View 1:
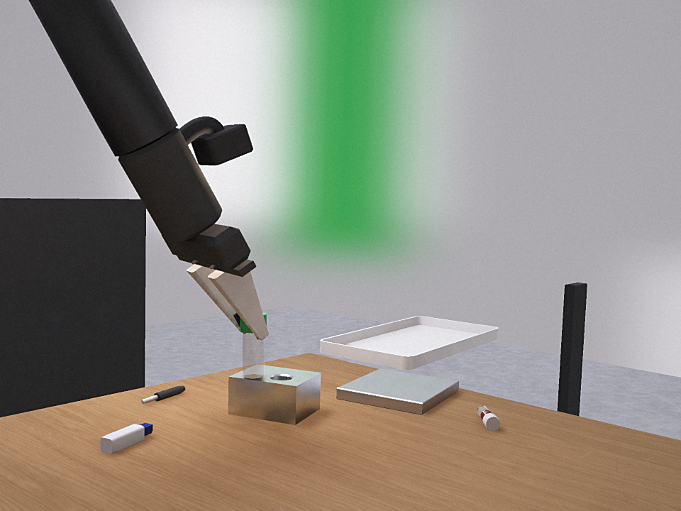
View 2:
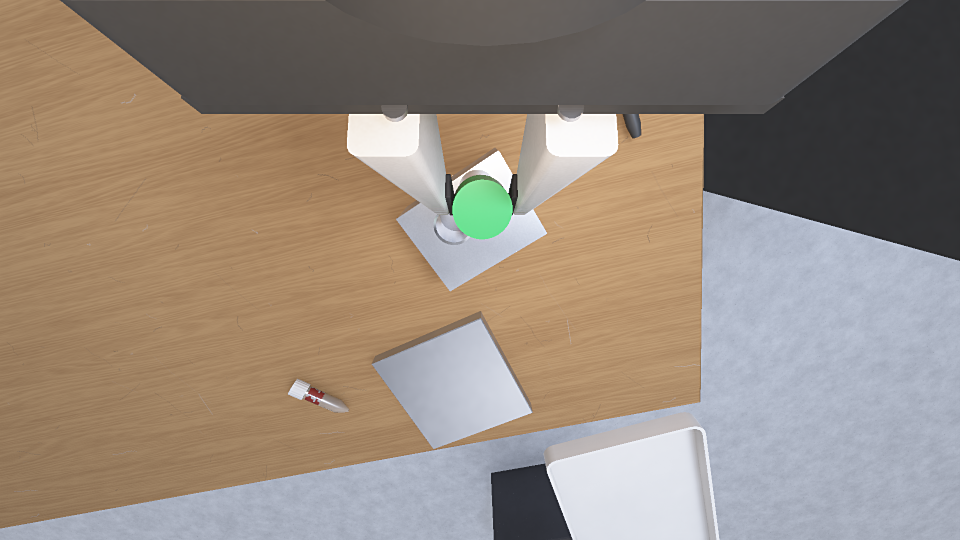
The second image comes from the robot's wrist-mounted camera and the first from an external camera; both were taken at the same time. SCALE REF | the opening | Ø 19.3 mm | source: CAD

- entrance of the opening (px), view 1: (281, 377)
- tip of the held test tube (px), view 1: (253, 376)
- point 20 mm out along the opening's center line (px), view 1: (281, 354)
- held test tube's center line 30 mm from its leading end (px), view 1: (253, 341)
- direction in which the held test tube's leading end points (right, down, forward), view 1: [-0.01, 1.00, 0.07]
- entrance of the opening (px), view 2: (453, 226)
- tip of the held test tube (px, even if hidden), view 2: (477, 187)
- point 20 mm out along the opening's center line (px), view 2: (451, 236)
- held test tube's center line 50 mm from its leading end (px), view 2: (481, 208)
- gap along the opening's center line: 0.4 mm
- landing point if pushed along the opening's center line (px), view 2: (477, 187)
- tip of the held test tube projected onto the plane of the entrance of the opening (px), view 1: (253, 376)

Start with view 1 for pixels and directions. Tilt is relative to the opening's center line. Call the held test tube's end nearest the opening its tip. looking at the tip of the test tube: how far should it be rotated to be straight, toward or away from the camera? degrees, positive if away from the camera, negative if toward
+2°

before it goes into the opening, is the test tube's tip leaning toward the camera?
yes

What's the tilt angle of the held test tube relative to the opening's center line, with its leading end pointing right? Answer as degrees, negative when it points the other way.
1

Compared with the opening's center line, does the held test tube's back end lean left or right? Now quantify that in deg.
left, 1 deg

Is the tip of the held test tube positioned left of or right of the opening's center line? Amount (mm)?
left, 24.0 mm

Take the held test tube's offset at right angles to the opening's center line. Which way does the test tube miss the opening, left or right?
left

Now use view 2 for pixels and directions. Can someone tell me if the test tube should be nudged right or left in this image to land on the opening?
It should be nudged left.

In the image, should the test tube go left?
Yes

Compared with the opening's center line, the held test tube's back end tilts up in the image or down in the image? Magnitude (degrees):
0 deg
